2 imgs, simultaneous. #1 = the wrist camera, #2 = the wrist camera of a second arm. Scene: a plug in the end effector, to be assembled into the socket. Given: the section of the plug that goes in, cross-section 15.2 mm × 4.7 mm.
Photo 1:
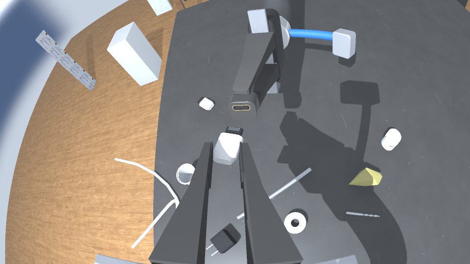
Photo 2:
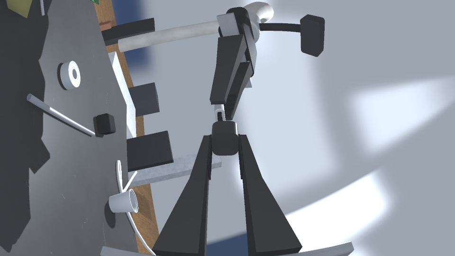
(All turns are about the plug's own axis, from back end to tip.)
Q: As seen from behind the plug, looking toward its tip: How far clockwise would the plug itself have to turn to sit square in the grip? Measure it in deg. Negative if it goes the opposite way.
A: 11.3
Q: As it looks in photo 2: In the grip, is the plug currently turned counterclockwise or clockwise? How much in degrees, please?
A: Clockwise, 11.3 degrees
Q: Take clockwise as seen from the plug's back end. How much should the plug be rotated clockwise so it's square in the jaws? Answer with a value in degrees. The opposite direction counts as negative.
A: 11.3
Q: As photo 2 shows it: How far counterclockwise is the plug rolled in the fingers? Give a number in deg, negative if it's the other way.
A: -11.3
